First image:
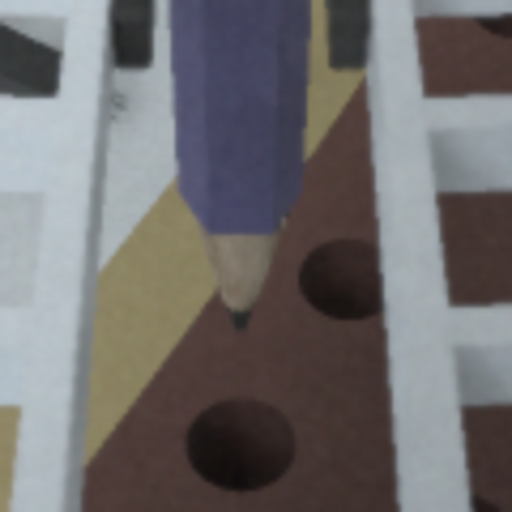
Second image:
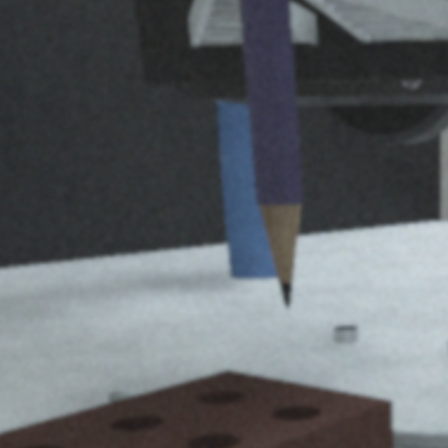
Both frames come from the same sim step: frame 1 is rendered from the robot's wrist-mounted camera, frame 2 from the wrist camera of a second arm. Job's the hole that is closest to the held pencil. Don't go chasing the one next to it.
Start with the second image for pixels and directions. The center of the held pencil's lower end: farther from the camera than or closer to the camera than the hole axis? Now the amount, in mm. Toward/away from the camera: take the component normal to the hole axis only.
0.2 mm closer
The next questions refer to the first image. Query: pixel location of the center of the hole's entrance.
[241, 444]
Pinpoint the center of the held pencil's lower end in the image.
[240, 327]
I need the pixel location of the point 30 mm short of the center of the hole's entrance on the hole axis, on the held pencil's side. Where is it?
[241, 278]
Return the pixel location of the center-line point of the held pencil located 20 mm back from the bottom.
[240, 187]
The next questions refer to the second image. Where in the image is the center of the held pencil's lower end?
[287, 307]
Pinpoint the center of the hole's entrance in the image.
[295, 413]
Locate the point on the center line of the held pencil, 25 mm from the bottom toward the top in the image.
[277, 173]
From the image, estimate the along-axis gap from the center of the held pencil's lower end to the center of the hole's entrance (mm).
22.0
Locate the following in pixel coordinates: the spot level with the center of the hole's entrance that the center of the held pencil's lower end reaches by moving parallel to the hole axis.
[295, 413]
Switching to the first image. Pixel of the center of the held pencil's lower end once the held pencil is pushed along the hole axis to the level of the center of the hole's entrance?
[240, 442]
